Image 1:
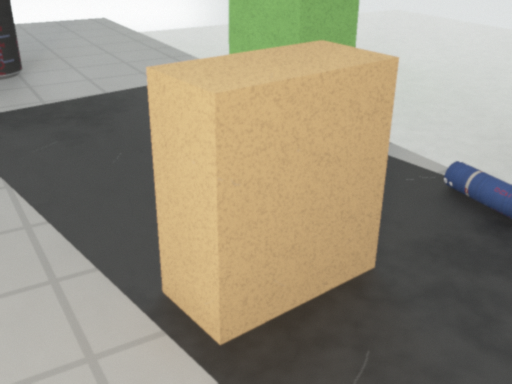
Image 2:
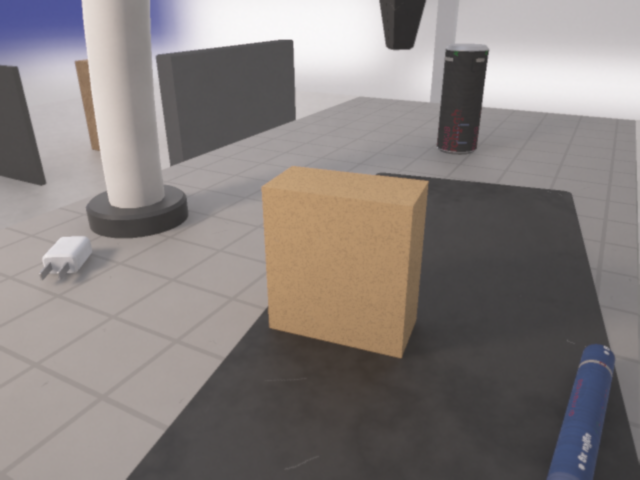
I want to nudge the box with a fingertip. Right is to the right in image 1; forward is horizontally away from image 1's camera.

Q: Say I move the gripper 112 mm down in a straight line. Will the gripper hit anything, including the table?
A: No.
